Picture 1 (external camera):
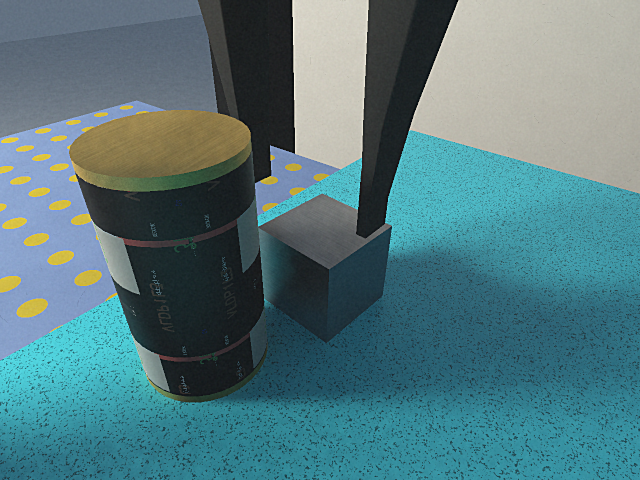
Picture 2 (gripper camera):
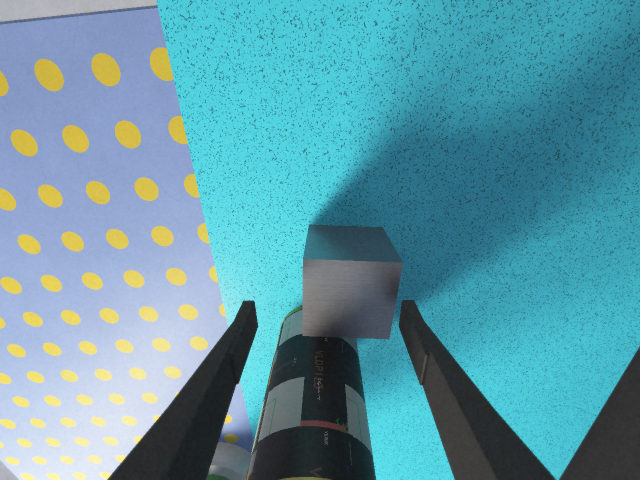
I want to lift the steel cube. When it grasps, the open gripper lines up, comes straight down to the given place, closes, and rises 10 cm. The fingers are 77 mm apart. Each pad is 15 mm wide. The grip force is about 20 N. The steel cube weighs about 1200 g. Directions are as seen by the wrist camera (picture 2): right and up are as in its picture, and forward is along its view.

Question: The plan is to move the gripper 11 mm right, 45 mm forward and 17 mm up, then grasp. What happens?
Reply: It's held firmly, and lifts cleanly.

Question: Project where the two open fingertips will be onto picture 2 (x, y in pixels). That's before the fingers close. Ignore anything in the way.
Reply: (287, 272) and (395, 272)

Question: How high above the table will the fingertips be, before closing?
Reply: 16 mm

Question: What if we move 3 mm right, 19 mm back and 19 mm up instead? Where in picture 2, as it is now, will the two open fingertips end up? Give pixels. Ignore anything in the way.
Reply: (252, 284) and (418, 283)

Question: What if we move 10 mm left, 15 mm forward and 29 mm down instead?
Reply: (245, 355) and (374, 355)

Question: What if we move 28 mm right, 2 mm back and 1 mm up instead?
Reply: (307, 312) and (453, 312)

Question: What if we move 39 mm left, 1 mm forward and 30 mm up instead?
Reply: (185, 259) and (327, 258)

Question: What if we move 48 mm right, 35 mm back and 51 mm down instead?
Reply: (354, 462) and (547, 465)

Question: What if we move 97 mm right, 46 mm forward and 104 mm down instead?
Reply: (406, 439) and (515, 441)

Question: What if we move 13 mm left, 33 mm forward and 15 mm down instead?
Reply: (249, 322) and (365, 322)

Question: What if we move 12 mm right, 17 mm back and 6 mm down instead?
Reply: (274, 336) and (437, 337)
